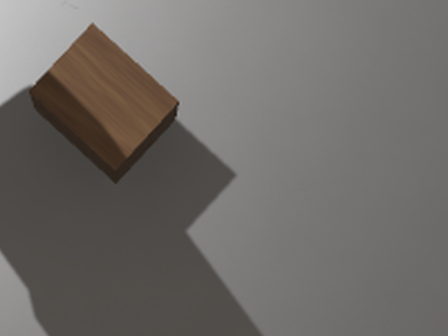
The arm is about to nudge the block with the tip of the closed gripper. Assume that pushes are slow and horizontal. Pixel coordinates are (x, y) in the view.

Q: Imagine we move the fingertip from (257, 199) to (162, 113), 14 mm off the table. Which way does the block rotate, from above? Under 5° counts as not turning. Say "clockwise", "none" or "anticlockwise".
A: anticlockwise
